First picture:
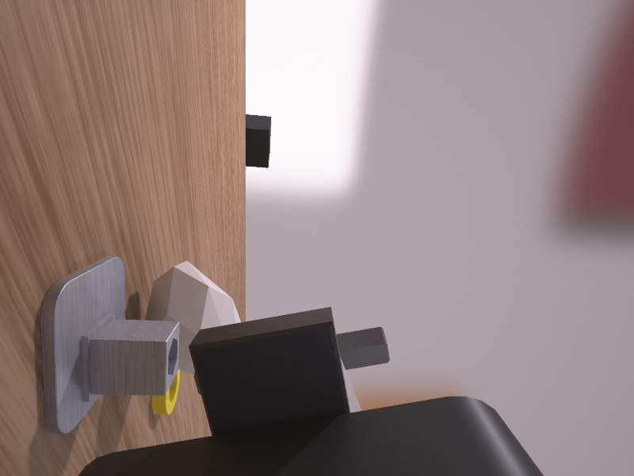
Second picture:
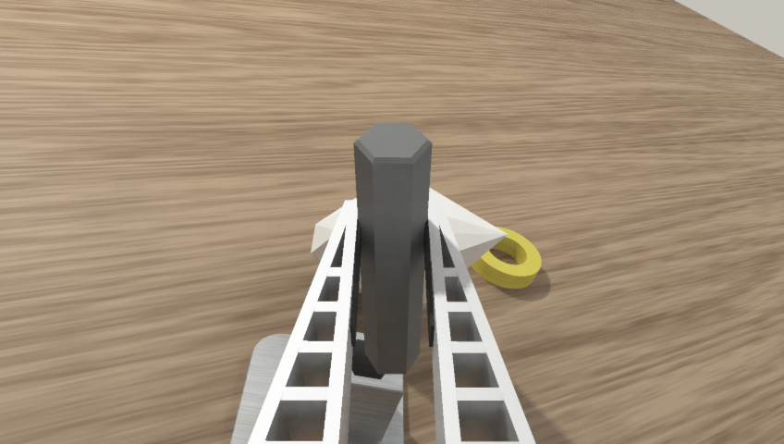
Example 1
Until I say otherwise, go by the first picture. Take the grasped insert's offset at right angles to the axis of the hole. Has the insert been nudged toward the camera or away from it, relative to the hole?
Toward it
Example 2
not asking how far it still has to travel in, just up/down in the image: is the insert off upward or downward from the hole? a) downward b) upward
a
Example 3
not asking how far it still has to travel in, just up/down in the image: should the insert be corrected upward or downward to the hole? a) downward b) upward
b
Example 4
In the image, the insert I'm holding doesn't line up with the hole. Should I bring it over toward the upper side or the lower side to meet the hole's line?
upper
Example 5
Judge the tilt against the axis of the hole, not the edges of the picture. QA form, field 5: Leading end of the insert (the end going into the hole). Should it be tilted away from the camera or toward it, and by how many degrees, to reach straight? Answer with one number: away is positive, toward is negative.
-11°
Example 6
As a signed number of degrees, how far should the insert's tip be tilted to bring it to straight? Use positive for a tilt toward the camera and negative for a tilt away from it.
+11°
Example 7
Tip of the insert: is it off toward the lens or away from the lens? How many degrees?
Away from the lens, 11°
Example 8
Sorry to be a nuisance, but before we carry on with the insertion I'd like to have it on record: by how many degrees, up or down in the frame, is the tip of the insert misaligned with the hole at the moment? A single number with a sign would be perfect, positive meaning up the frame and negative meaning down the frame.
-10°
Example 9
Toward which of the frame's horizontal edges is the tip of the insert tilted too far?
Toward the bottom edge
